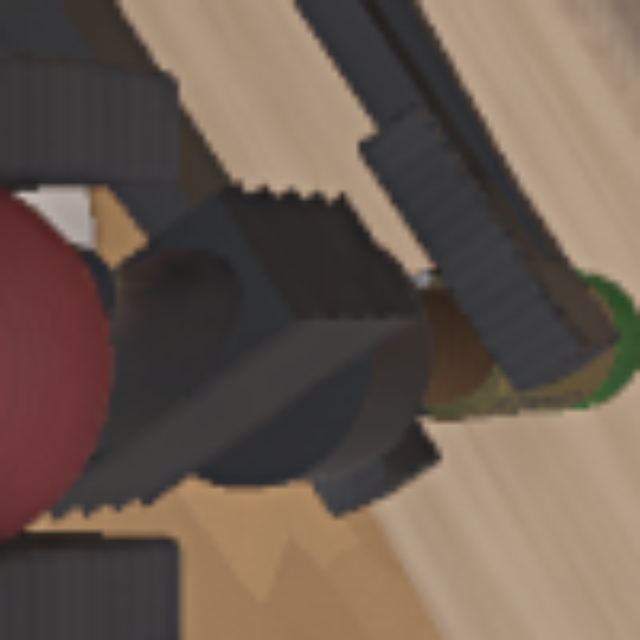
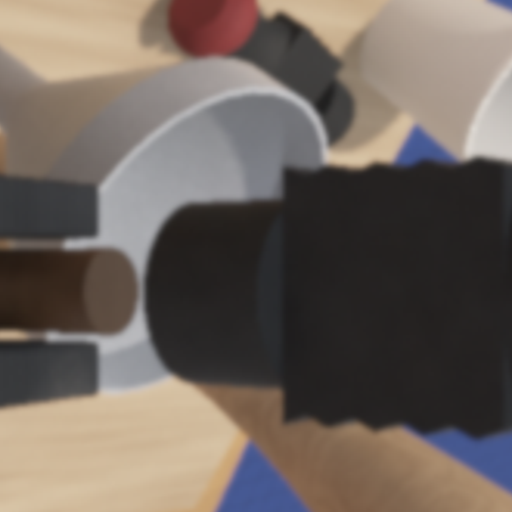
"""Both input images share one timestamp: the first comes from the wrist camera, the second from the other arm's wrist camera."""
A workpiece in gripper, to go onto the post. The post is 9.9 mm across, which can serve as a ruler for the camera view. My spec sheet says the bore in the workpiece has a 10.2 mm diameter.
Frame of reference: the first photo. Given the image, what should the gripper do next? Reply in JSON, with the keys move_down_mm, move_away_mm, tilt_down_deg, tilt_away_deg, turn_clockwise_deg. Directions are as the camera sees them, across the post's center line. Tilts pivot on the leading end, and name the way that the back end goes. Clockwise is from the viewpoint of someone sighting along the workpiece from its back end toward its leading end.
{"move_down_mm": 0.0, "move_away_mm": 0.0, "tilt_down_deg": 0, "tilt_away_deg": 0, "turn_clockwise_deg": 0}
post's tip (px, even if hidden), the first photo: x=361, y=347
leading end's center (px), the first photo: x=311, y=349
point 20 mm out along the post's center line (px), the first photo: x=268, y=350
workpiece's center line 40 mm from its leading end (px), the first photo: x=86, y=358
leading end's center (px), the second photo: x=195, y=293
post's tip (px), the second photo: x=112, y=291
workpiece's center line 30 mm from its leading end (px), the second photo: x=463, y=296
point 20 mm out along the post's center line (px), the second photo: x=266, y=293
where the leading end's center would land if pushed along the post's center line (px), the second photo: x=112, y=292
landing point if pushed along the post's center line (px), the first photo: x=361, y=348
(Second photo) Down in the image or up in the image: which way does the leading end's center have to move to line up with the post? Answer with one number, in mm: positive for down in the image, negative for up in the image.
0.0
